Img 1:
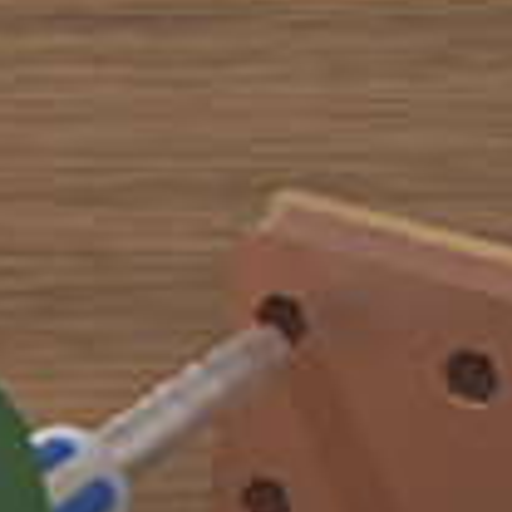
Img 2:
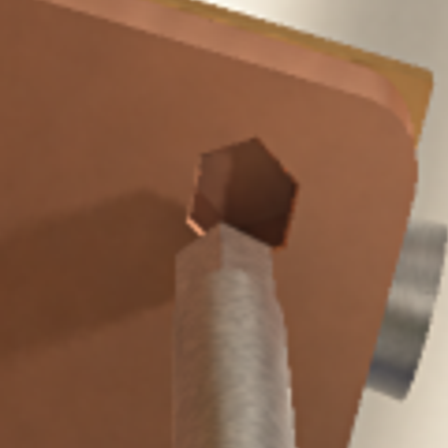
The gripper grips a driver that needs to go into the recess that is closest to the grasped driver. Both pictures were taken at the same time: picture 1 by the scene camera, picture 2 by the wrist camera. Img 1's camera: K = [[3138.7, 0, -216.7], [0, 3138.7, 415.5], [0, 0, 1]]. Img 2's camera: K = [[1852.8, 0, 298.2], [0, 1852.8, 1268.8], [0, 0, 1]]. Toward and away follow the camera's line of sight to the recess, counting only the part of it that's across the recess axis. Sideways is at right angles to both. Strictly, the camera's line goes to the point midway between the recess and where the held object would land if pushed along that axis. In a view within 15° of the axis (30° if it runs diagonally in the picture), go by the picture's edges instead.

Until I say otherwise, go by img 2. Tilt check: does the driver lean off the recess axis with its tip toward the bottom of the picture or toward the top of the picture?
up
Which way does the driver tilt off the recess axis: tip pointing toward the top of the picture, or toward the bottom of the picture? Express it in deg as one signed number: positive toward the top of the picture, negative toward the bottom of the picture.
+8
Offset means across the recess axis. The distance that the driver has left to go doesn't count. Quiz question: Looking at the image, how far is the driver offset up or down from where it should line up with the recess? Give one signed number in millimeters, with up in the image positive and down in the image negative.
-3.3 mm
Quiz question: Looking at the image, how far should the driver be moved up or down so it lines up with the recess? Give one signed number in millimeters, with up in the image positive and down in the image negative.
+3.3 mm
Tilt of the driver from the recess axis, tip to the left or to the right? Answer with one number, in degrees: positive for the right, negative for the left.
-3
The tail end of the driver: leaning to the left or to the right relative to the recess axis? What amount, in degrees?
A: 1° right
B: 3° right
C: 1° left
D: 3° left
B
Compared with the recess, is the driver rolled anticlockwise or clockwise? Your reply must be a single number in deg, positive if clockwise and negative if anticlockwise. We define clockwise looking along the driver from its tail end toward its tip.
-18
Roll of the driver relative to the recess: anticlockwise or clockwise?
anticlockwise
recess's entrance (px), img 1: (281, 321)
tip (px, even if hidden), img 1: (266, 350)
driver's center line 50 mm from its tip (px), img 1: (139, 440)
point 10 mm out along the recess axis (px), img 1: (250, 341)
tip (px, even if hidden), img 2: (225, 277)
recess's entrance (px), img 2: (243, 202)
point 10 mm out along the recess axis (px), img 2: (239, 232)
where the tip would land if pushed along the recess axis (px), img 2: (230, 243)
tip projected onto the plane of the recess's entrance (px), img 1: (299, 329)
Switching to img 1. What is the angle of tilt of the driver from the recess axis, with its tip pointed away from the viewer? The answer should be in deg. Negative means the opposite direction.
+9
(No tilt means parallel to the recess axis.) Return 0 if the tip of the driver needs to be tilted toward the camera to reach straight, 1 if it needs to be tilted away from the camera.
0
